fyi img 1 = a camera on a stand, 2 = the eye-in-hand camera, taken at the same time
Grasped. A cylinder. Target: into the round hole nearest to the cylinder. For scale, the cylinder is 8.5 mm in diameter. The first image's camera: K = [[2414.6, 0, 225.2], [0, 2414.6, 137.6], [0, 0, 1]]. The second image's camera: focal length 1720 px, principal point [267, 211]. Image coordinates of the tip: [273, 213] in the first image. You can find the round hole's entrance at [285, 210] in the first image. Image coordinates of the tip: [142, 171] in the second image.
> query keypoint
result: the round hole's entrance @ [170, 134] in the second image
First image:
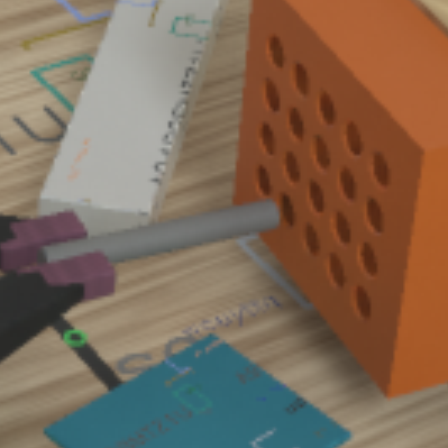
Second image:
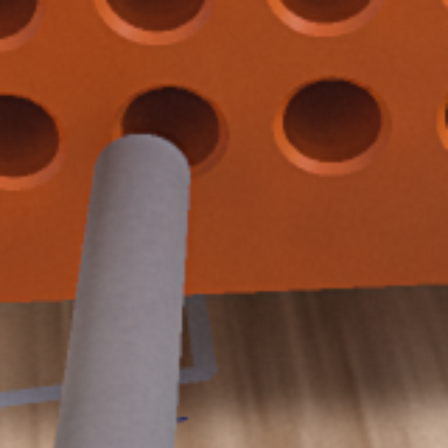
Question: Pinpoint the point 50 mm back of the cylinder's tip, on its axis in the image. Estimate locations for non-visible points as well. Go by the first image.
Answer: [110, 248]

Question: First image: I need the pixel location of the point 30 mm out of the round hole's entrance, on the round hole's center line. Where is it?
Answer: [188, 234]

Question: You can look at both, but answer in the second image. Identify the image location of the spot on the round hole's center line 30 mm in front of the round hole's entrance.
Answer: [150, 354]

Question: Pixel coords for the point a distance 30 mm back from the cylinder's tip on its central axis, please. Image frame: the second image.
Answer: [120, 386]

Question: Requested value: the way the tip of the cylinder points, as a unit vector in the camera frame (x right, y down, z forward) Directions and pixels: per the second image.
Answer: [-0.01, -0.55, 0.83]

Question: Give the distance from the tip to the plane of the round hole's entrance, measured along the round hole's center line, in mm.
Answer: 2.2 mm

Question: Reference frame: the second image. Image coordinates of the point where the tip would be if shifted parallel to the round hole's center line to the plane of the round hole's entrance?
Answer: [143, 157]

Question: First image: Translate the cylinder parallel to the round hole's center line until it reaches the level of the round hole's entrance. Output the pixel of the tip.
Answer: [280, 212]

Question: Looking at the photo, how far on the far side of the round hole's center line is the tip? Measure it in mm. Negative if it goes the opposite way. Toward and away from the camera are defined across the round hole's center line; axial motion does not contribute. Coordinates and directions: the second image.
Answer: 2.8

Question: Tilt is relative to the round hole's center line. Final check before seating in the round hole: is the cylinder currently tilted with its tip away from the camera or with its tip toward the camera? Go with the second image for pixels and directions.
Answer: It is tilted with its tip 2° away from the camera.

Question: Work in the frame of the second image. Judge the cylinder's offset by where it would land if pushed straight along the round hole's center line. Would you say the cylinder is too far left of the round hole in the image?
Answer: Yes

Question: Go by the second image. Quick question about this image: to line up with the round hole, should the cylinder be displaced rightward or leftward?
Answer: It should be displaced rightward.

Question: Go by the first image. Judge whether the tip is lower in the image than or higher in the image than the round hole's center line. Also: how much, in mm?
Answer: Lower, 0.1 mm

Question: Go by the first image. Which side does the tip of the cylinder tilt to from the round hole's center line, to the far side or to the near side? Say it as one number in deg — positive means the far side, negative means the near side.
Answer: 2
